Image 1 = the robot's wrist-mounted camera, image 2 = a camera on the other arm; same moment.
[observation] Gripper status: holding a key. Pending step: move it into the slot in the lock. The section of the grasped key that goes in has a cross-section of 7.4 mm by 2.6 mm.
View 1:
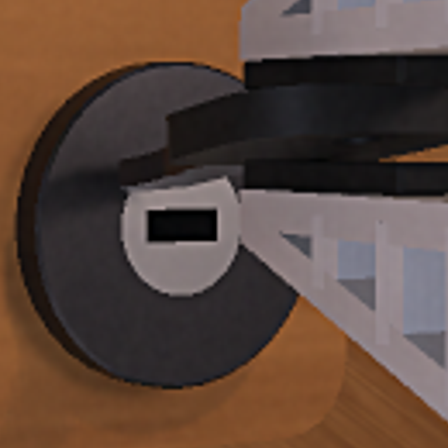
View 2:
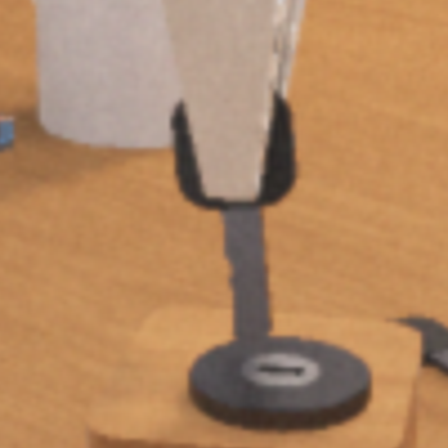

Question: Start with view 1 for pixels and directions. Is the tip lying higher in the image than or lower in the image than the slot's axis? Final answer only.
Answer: higher
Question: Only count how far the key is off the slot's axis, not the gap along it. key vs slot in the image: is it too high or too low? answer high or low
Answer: high
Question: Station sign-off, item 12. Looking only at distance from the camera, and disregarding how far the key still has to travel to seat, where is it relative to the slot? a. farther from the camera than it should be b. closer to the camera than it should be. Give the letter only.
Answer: b
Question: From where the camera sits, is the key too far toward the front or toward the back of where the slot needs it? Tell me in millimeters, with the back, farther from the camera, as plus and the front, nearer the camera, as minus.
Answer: -6.1 mm
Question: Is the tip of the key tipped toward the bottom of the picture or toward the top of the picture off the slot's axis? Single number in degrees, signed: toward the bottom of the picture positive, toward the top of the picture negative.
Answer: 7
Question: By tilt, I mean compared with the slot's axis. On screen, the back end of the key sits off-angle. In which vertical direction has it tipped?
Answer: Up
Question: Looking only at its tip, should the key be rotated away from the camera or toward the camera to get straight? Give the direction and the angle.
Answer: Toward the camera, 8°
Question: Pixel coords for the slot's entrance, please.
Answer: (182,225)
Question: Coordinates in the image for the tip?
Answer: (138,177)
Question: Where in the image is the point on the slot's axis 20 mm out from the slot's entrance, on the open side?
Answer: (304,235)
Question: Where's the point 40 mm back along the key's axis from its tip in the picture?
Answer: (346,119)
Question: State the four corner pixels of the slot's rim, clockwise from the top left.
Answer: (146,209), (217,207), (217,240), (146,243)
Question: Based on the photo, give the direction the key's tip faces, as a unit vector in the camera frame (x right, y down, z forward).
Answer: [-0.35, 0.13, 0.93]
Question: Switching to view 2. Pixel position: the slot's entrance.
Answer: (280,370)
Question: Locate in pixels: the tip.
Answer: (252,348)
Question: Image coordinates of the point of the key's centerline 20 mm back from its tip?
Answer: (242,236)
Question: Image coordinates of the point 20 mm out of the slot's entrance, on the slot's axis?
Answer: (283,261)
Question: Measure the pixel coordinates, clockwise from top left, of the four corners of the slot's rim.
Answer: (259,364), (305,368), (302,376), (256,372)
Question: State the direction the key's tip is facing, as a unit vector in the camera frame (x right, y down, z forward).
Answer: [0.07, 0.97, 0.23]
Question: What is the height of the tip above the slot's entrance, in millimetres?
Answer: 1.5 mm
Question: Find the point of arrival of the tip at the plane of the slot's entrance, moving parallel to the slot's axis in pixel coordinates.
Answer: (252,356)
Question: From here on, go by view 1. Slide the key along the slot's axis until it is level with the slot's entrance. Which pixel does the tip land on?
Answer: (130,176)
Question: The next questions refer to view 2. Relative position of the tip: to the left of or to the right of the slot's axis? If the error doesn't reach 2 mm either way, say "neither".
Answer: left
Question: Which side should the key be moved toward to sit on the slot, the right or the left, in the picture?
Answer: right
